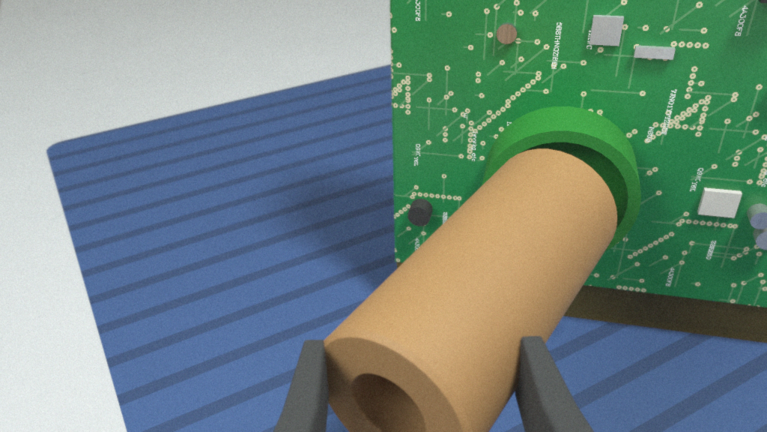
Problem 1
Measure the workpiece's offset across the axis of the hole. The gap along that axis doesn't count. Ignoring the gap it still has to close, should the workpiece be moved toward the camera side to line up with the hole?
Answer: No
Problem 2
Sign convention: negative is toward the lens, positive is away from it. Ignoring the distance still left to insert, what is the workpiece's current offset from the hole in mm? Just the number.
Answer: -9.2
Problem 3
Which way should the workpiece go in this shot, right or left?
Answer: It should go right.
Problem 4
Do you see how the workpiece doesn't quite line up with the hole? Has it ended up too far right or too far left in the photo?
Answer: It's ended up too far left.
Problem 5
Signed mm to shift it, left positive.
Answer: -1.8 mm
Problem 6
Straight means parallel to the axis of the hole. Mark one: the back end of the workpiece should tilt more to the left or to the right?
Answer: right
